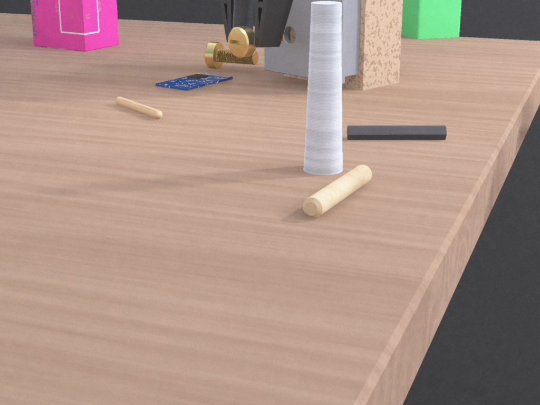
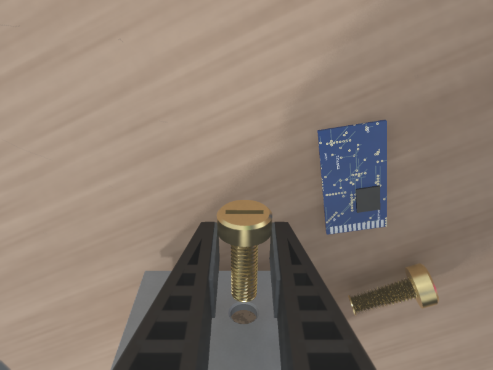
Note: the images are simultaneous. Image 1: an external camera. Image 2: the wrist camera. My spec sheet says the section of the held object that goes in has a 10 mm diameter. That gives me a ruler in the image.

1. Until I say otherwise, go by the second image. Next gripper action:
It's lined up and straight, so slide it straight in.
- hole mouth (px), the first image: (289, 35)
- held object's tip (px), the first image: (278, 36)
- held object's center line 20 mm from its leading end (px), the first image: (256, 39)
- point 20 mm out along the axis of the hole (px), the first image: (267, 38)
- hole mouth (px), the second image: (243, 312)
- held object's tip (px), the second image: (244, 293)
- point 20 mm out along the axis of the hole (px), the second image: (243, 272)
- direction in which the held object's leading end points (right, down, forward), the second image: [0.00, 0.89, 0.46]
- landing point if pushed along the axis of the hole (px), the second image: (244, 312)
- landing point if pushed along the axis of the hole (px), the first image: (289, 35)
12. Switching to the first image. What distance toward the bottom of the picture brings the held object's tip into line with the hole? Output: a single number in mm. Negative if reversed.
0.1
